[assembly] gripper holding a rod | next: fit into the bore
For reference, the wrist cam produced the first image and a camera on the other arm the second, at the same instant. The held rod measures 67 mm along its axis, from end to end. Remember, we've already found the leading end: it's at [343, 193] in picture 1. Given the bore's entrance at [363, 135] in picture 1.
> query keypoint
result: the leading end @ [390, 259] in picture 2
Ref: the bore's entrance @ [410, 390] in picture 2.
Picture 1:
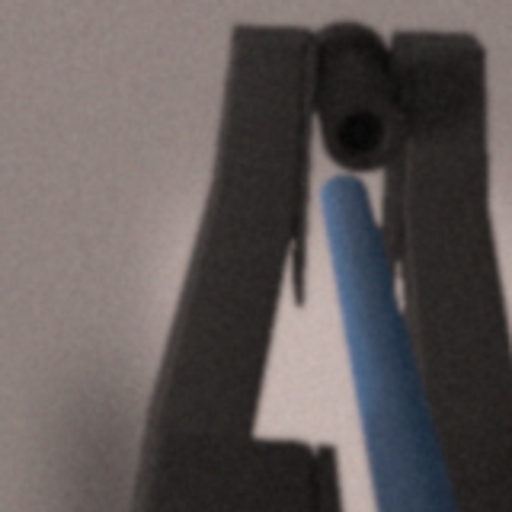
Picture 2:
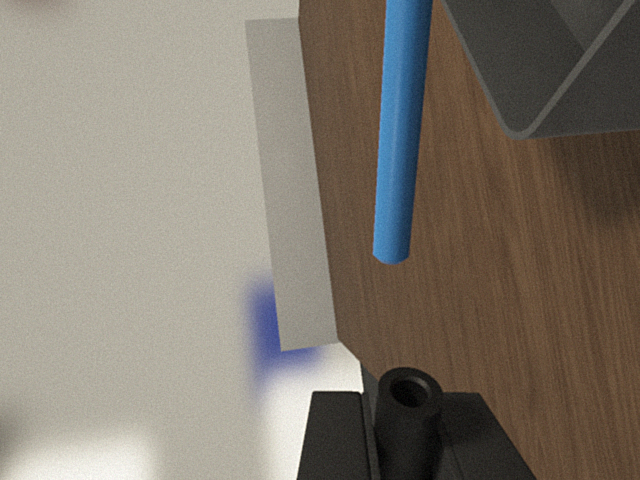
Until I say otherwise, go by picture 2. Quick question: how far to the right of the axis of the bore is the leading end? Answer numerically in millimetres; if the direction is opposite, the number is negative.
-5

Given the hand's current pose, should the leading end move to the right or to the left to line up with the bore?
right

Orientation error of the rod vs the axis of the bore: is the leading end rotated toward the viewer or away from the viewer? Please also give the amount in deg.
toward, 4 degrees

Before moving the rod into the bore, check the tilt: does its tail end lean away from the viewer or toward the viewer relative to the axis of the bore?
away

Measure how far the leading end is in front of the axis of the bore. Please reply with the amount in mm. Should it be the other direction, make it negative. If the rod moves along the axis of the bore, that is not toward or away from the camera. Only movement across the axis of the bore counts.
-2
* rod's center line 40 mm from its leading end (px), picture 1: [395, 419]
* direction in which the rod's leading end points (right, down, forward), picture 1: [0.06, -0.21, 0.98]
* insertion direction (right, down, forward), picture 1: [0.05, -0.29, 0.96]
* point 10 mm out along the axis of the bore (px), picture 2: [418, 340]
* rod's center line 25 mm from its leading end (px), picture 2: [405, 55]
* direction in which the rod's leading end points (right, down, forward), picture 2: [0.00, 0.93, 0.38]
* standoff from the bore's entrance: 21 mm
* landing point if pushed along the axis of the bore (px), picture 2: [378, 375]
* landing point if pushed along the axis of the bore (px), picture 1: [326, 110]

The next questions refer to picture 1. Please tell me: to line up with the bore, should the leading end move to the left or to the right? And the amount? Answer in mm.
right, 3 mm
